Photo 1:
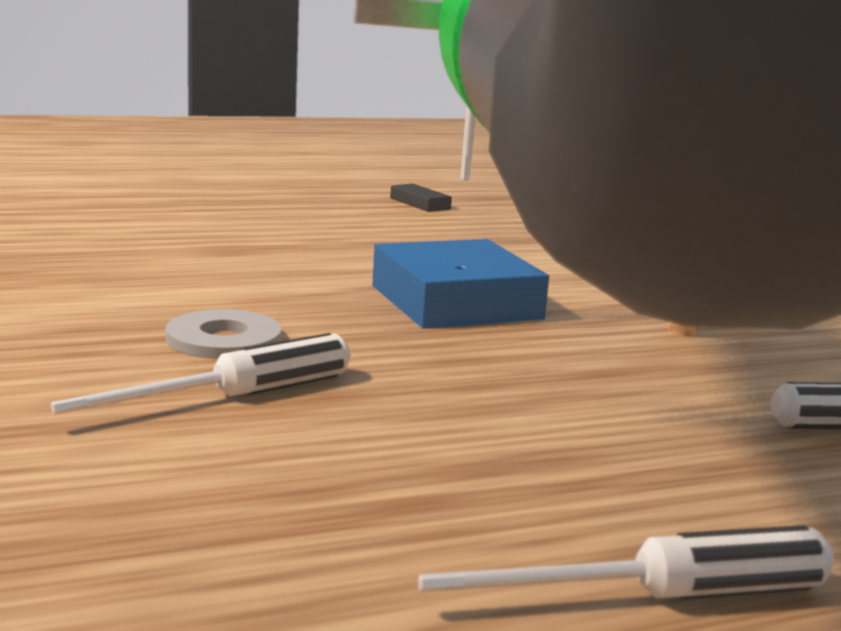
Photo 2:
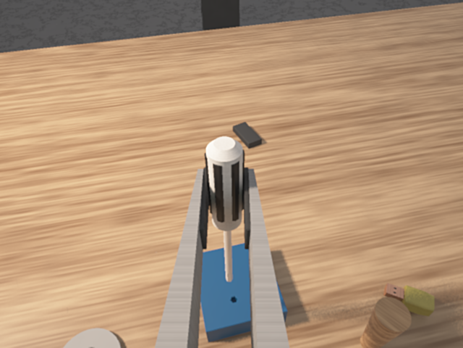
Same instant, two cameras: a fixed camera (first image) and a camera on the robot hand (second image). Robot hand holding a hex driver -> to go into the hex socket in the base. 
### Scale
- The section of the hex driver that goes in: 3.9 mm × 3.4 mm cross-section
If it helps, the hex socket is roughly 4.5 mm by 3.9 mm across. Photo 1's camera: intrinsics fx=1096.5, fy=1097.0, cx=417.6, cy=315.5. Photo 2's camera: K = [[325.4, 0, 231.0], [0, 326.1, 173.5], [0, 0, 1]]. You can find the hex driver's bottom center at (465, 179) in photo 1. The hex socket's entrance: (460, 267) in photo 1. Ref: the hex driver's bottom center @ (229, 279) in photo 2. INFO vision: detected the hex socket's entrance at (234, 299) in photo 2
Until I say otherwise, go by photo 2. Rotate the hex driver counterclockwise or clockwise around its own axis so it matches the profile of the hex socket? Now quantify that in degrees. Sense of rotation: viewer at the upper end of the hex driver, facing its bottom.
Unclear from this view: somewhere between 13° clockwise and 29° counterclockwise. I'd look again from closer, or from another side.
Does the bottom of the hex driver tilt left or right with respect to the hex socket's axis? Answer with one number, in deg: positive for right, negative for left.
-1
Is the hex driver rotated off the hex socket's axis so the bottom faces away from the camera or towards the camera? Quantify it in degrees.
1° towards
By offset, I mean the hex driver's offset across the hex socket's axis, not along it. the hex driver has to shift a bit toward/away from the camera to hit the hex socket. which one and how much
away, 4 mm
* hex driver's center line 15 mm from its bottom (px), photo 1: (468, 142)
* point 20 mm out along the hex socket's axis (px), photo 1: (464, 221)
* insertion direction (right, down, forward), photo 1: [-0.06, 0.95, 0.32]
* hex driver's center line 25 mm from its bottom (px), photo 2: (228, 256)
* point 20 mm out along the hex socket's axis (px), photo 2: (233, 286)
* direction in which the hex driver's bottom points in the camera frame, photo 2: [0.01, 0.72, 0.69]
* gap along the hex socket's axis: 38 mm
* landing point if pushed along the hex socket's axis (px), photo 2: (231, 305)
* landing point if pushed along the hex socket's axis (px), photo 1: (458, 270)
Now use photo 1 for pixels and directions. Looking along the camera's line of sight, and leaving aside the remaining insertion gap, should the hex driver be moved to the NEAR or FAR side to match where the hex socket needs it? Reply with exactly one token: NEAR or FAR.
FAR
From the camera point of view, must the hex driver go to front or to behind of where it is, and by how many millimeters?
To behind, 5 mm
